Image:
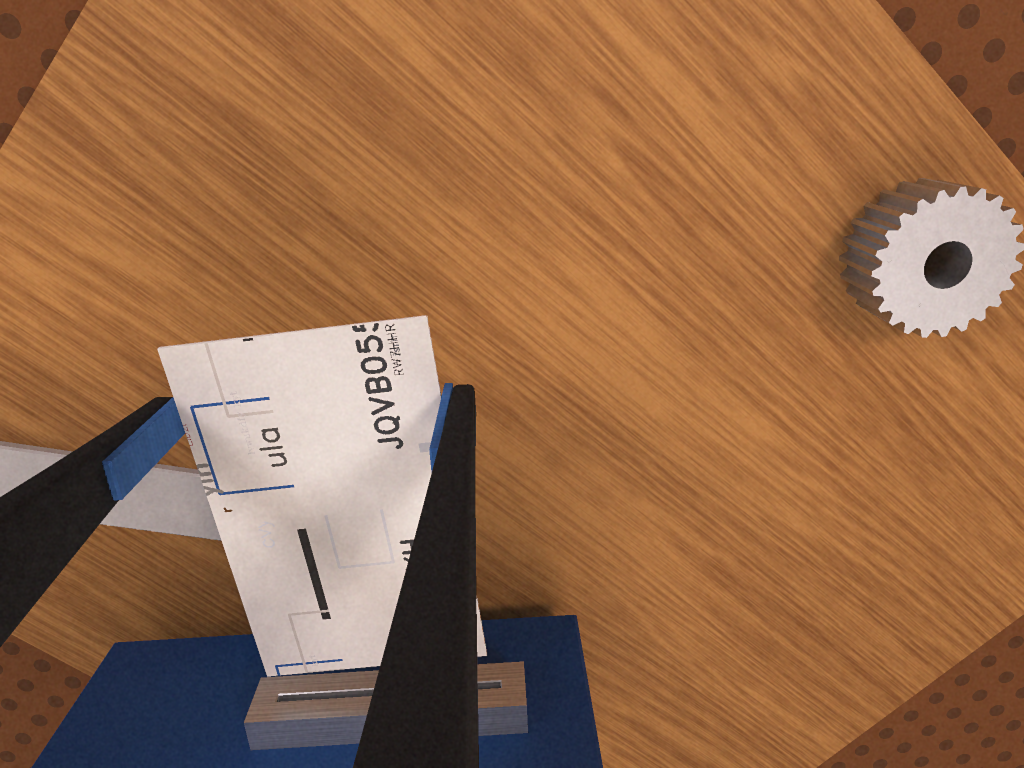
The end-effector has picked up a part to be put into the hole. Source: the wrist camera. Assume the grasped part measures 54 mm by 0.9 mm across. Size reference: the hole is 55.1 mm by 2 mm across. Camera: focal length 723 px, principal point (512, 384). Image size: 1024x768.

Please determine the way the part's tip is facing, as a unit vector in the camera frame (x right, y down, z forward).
[0.12, 0.91, 0.39]
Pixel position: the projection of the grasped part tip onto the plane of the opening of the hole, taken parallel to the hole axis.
(380, 692)
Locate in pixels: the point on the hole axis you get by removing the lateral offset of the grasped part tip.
(385, 664)
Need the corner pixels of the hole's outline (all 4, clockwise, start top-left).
(279, 694), (499, 681), (499, 687), (277, 701)
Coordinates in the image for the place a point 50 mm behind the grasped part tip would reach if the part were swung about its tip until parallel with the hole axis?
(349, 486)
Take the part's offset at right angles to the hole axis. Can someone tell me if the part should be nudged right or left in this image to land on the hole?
It should be nudged right.
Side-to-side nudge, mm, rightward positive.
2 mm
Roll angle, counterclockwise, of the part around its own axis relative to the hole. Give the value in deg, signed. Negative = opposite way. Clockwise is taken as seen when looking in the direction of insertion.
-2
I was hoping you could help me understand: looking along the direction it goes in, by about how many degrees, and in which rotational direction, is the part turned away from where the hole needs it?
2° clockwise
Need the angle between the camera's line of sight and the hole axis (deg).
46 degrees
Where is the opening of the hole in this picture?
(389, 690)
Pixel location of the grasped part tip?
(376, 665)
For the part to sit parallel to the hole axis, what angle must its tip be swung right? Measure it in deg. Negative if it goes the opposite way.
-4
